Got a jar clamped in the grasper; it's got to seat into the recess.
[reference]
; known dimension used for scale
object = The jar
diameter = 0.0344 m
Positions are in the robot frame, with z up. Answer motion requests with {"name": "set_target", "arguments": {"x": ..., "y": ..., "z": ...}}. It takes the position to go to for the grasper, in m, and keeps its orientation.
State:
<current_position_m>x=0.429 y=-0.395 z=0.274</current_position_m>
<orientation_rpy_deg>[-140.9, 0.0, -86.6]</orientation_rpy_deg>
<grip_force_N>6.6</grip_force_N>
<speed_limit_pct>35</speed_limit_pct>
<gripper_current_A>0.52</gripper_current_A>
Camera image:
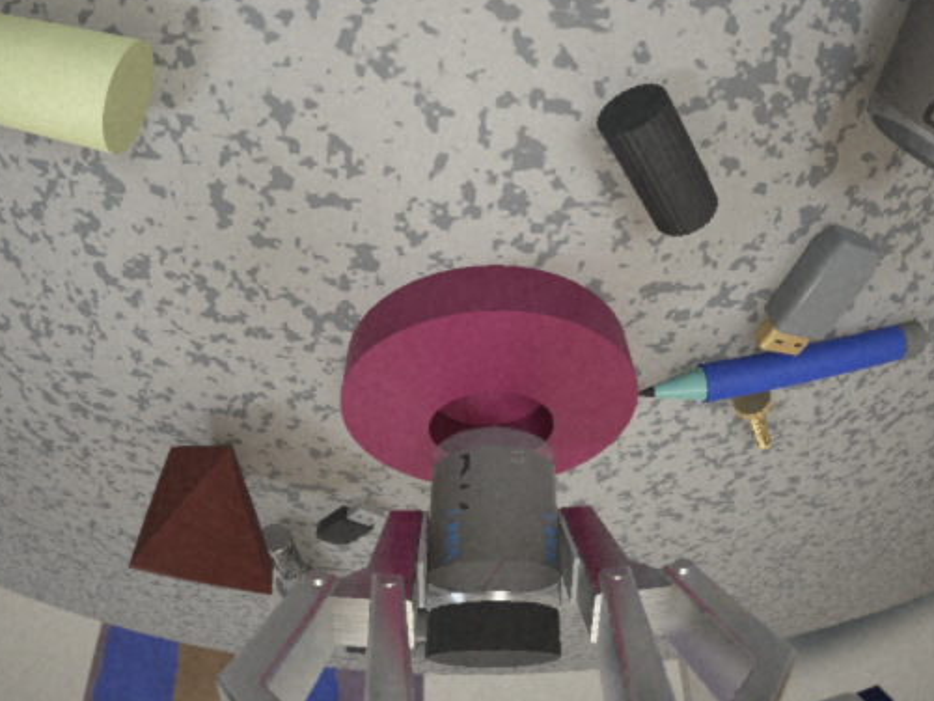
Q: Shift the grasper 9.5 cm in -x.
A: {"name": "set_target", "arguments": {"x": 0.334, "y": -0.395, "z": 0.274}}

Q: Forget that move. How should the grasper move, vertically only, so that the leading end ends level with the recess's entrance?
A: {"name": "set_target", "arguments": {"x": 0.429, "y": -0.395, "z": 0.264}}
